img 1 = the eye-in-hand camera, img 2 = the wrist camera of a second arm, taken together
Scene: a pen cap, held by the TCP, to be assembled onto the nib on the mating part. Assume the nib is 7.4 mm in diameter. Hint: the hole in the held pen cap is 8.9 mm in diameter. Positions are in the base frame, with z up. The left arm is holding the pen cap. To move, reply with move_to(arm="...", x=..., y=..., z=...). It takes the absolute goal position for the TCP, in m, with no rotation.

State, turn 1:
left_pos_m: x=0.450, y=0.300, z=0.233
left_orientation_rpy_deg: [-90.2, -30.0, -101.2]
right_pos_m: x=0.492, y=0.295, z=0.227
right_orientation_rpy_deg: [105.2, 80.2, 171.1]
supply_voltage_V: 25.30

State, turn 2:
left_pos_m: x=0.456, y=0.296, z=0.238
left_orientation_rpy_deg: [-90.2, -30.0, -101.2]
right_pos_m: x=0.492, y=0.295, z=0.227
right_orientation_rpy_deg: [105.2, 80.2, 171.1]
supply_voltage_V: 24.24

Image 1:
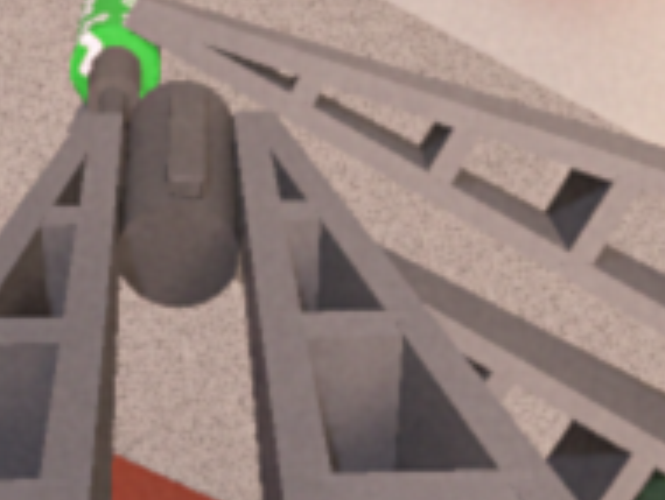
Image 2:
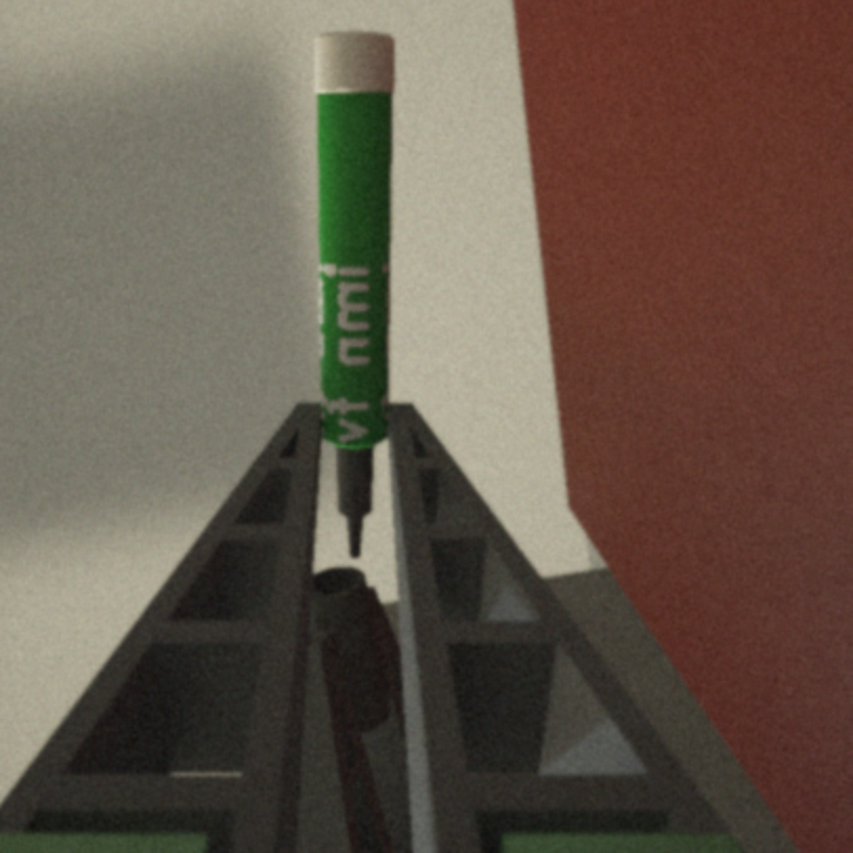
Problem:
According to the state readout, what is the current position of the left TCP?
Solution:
x=0.456, y=0.296, z=0.238
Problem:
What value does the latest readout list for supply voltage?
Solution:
24.24 V
